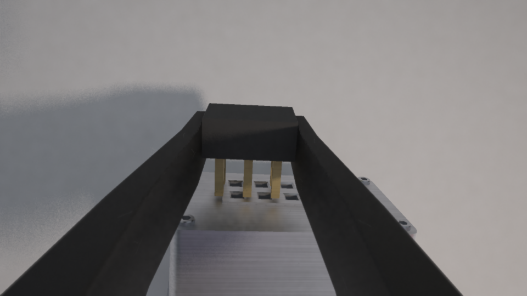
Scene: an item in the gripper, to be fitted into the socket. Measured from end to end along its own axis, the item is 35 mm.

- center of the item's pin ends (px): (247, 189)
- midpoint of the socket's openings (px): (263, 189)
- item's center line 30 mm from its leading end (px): (250, 124)
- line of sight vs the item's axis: 64 degrees
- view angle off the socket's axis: 66 degrees
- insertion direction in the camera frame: [-0.09, 0.94, 0.32]

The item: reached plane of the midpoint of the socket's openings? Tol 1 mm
yes
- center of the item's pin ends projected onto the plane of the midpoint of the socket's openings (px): (247, 191)

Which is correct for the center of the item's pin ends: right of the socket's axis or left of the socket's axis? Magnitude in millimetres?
left, 7.2 mm

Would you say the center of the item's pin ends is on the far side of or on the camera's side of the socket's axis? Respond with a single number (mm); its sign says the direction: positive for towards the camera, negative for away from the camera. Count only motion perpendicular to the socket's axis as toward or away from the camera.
3.0

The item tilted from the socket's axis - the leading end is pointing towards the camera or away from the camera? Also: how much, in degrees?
away, 1 degree
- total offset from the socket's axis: 7.8 mm
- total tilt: 3 degrees
